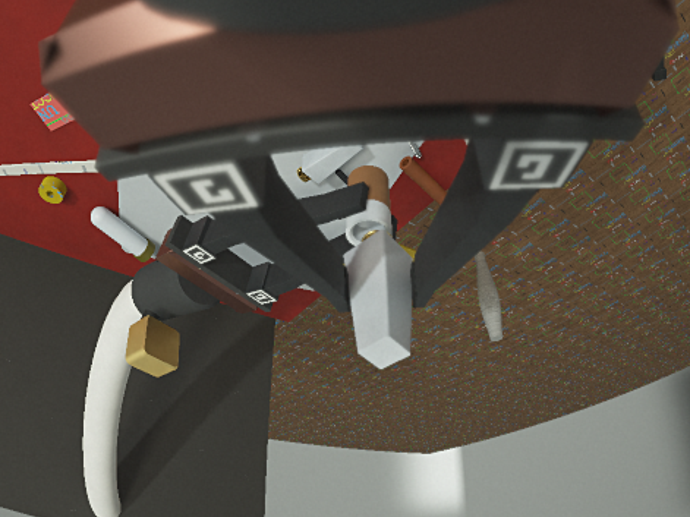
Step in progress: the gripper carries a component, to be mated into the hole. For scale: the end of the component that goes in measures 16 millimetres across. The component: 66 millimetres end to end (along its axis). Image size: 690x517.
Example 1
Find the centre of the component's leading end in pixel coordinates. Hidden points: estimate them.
(377, 242)
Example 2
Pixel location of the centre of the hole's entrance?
(368, 234)
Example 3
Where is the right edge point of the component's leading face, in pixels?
(392, 242)
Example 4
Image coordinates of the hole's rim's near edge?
(368, 222)
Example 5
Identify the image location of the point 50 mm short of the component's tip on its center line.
(382, 320)
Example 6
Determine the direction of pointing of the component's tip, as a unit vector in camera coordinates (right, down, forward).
[0.04, -0.67, 0.74]
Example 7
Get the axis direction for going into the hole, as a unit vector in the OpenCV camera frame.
[0.05, -0.81, 0.58]
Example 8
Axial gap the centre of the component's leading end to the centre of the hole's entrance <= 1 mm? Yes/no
No
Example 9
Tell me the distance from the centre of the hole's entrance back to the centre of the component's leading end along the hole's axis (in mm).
7.5 mm
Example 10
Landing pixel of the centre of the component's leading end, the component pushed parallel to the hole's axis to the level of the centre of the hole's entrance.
(377, 230)
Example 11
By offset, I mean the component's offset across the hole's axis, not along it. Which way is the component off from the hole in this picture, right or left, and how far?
Right, 4.0 mm
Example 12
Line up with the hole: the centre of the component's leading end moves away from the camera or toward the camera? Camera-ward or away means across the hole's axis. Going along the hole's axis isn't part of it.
Away
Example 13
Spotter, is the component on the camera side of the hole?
Yes
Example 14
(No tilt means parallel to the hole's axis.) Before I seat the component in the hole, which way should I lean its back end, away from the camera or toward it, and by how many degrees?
Away from the camera, by 12 degrees.
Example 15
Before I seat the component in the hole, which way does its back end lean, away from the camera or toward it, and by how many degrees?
Toward the camera, by 12 degrees.
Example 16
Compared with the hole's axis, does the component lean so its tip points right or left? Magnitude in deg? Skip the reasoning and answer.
Left, 2°
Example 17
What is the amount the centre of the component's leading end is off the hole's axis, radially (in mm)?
4.6 mm
